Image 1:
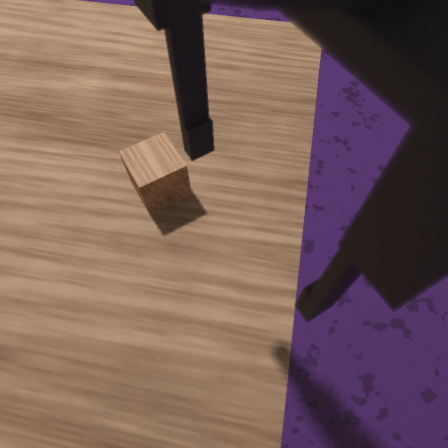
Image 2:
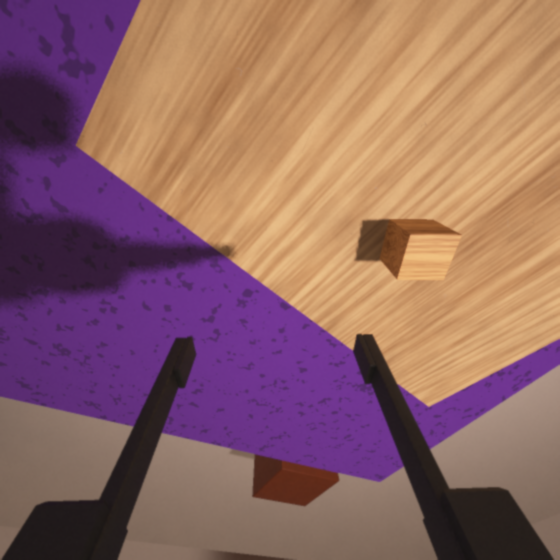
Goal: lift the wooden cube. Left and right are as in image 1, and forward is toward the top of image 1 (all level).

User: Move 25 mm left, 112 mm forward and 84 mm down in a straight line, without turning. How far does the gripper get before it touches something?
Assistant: All the way
